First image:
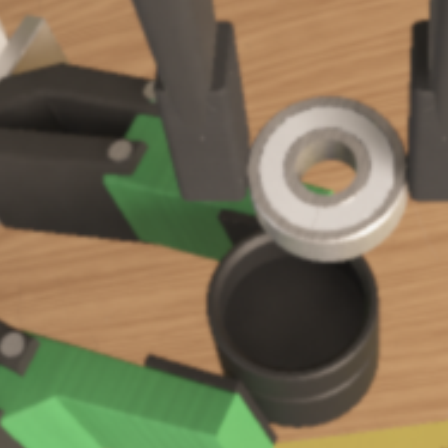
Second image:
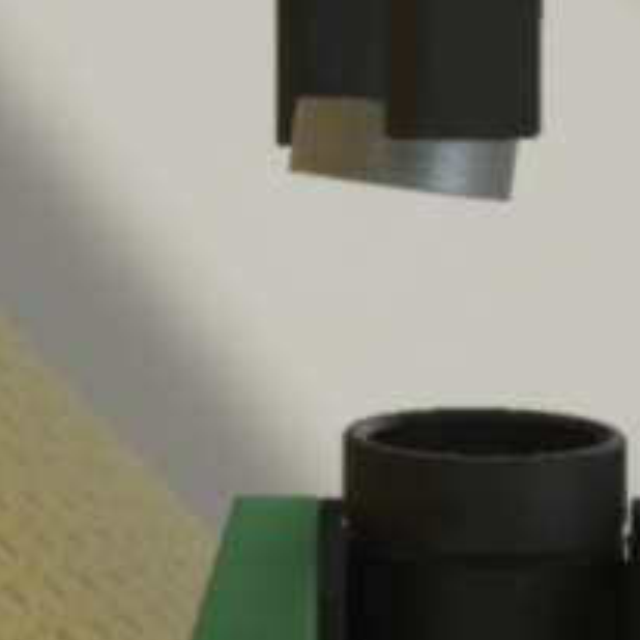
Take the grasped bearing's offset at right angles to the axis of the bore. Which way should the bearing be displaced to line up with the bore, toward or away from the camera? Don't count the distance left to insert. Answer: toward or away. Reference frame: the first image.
toward
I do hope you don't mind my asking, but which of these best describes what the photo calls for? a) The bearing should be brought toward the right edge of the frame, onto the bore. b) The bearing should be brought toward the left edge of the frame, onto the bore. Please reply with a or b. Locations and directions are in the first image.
b
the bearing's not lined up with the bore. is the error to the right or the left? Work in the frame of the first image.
to the right
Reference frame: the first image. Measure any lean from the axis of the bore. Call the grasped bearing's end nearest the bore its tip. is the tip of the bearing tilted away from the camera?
yes
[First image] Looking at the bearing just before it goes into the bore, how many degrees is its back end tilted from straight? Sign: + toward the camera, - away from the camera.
+7.5°
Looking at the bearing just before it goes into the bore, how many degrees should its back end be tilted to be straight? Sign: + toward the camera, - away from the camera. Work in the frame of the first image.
-7.5°
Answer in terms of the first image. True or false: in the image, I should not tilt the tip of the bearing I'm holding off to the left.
False
